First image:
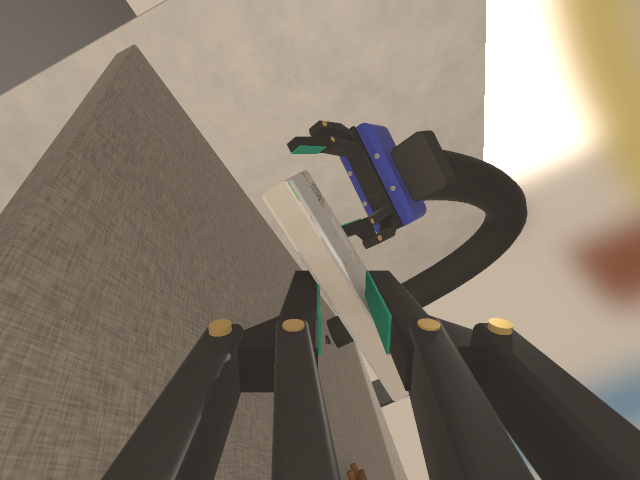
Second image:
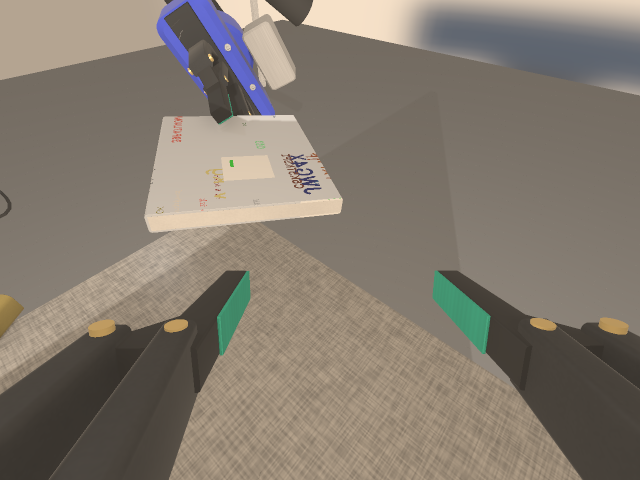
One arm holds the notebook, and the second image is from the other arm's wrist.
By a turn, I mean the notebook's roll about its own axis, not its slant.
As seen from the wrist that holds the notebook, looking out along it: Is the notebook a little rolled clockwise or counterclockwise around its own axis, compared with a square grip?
Counterclockwise
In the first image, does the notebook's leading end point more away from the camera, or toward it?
Away
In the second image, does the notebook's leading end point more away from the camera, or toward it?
Toward
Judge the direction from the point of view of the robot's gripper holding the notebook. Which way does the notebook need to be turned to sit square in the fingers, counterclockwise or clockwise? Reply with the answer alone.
Clockwise
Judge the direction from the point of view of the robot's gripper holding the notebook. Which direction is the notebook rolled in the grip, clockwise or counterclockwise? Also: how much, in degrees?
Counterclockwise, 31 degrees
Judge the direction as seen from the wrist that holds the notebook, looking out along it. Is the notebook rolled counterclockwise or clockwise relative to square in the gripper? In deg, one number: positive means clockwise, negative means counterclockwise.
-31
